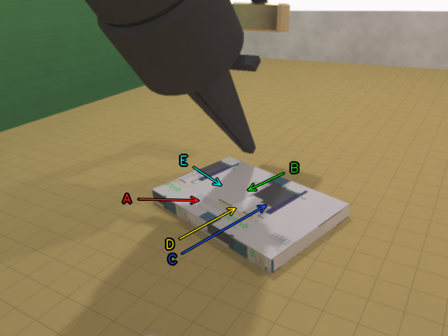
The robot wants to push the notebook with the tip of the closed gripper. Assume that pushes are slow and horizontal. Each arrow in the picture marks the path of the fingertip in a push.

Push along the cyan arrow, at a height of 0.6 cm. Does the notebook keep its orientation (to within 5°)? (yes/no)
yes

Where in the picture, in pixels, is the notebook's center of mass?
[245, 202]
